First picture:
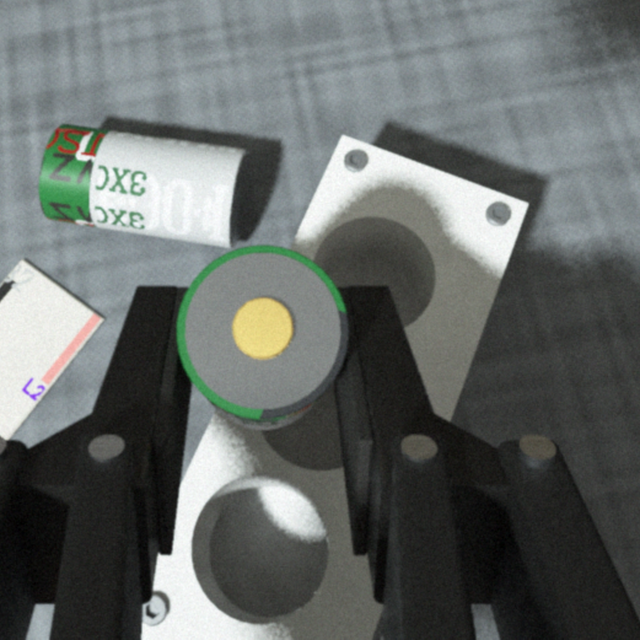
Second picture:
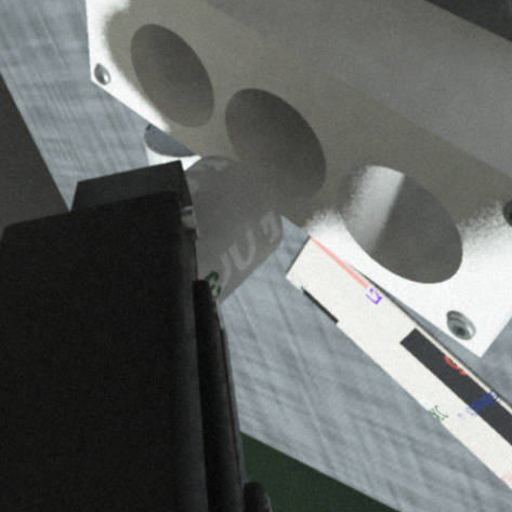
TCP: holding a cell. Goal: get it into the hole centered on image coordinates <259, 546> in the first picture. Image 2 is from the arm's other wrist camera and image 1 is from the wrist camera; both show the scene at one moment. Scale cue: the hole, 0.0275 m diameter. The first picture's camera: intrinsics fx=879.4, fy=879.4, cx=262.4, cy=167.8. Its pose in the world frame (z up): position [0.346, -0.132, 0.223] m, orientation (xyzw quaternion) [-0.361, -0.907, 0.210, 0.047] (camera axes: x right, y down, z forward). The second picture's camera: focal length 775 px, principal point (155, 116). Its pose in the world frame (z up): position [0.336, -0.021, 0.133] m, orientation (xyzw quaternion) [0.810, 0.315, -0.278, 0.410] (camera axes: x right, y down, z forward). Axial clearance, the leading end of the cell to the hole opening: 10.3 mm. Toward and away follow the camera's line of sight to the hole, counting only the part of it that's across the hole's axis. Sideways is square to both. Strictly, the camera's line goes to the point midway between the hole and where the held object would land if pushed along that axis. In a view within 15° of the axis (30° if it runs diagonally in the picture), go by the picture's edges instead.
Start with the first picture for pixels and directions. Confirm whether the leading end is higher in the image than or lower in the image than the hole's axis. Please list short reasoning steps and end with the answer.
Leading end at (262, 363), hole at (259, 546)
Gap along the axis ≈ 10.3 mm
Pushed straight in, it lands at (266, 373)
Its miss has a component of 172.6 px toward the top of the picture
Scale that way ≈ 5.06 px/mm
Offset = 172.6 / 5.06 = 34.1 mm
So: higher

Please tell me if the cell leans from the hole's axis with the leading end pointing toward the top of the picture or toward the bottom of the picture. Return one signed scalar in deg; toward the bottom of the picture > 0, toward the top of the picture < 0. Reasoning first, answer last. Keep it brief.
Leading end at (262, 363)
50 mm back along its center line: (262, 328)
If it were straight, that would be at (241, 293)
The difference has a component of 35.1 px toward the bottom of the picture
At about 6.45 px/mm, that's 35.1 / 6.45 = 5.4 mm
Its tail end leans asin(5.4 / 50) = 6° that way, so its leading end points toward the top of the picture
So: -6

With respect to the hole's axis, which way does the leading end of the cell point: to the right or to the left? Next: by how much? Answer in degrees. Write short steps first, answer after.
Leading end at (262, 363)
50 mm back along its center line: (262, 328)
If it were straight, that would be at (241, 293)
The difference has a component of 21.8 px to the right
At about 6.59 px/mm, that's 21.8 / 6.59 = 3.3 mm
Its tail end leans asin(3.3 / 50) = 4° that way, so its leading end points to the left
So: 4° left
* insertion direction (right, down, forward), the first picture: [0.07, 0.42, 0.91]
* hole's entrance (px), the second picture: (396, 225)
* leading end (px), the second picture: (233, 206)
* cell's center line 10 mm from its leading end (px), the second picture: (206, 230)
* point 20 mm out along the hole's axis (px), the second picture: (335, 287)
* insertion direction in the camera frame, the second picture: [0.71, -0.49, 0.51]
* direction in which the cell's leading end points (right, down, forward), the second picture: [0.65, -0.44, 0.61]
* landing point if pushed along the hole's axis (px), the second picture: (263, 181)

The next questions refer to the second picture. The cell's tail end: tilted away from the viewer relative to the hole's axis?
no

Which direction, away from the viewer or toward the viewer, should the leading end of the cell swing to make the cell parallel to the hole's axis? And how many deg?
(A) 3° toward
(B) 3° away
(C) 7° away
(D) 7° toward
D
